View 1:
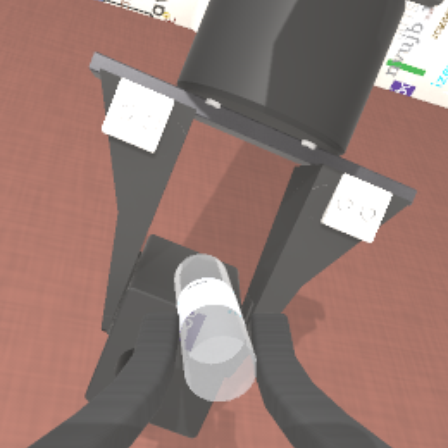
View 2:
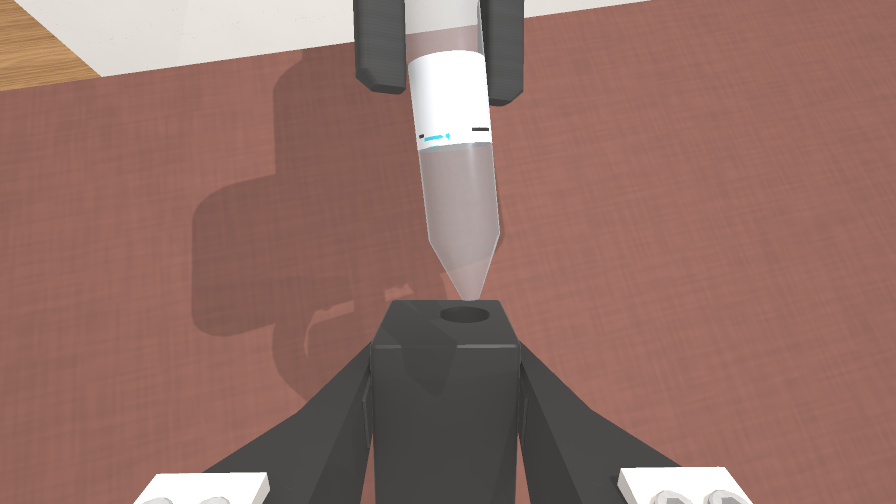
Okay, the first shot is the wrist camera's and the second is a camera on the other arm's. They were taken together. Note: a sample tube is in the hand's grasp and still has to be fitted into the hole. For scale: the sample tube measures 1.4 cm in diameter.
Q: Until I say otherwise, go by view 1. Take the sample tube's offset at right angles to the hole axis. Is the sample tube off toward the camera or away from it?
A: toward

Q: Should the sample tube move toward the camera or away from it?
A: away

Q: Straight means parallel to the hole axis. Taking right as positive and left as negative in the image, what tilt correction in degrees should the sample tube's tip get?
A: 6°

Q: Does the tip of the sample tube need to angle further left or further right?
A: Further right
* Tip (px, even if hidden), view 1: (197, 262)
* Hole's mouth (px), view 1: (140, 371)
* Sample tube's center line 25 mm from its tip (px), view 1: (205, 298)
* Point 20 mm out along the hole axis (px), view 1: (132, 403)
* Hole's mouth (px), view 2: (464, 314)
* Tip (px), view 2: (470, 298)
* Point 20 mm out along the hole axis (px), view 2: (465, 254)
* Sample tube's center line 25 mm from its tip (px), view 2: (457, 172)
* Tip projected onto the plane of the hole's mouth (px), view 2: (469, 386)
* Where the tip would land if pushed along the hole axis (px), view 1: (199, 243)

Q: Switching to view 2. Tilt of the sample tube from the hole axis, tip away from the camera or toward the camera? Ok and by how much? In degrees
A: 1° away
